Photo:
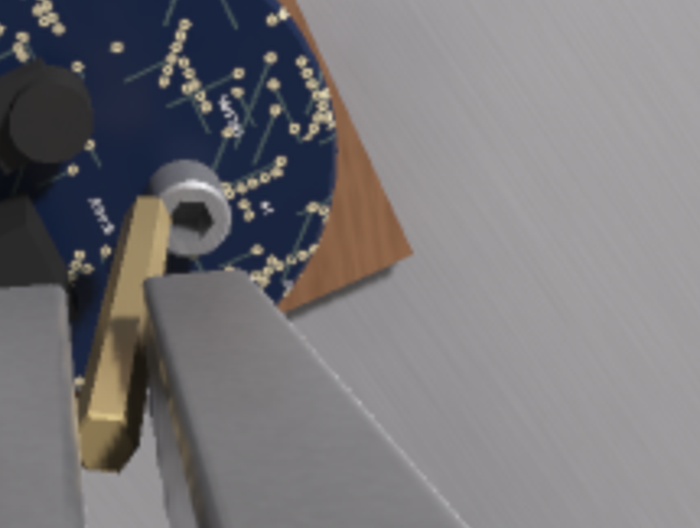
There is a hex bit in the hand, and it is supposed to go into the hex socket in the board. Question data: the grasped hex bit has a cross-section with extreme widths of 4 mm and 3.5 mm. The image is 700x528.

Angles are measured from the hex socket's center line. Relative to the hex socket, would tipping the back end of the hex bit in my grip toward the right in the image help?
Yes
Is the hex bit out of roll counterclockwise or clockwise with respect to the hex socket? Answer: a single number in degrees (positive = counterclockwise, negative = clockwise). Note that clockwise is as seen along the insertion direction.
+1
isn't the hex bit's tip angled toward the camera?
no
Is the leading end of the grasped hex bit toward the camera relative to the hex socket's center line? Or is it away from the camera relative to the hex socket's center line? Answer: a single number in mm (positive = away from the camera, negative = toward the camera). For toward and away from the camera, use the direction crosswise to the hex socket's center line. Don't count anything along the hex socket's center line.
-2.7
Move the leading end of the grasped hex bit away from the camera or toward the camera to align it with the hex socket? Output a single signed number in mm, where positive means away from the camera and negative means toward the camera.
+2.7
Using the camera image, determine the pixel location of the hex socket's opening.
(190, 221)
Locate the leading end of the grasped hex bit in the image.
(147, 216)
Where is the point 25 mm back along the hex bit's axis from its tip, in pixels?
(131, 302)
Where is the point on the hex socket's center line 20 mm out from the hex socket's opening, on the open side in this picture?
(219, 319)
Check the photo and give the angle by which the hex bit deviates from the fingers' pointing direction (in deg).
11
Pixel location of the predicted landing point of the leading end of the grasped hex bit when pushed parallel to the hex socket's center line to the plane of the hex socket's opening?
(145, 203)
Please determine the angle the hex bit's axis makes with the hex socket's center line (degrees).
11
